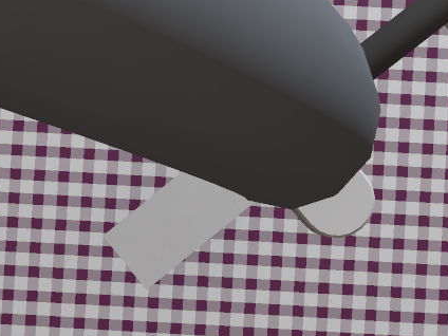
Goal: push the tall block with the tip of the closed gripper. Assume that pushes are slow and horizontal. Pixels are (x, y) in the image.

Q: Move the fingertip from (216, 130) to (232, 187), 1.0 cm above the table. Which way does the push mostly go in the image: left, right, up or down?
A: down

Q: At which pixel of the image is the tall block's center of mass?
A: (180, 218)

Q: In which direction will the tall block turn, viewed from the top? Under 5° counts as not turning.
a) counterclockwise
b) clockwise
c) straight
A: b
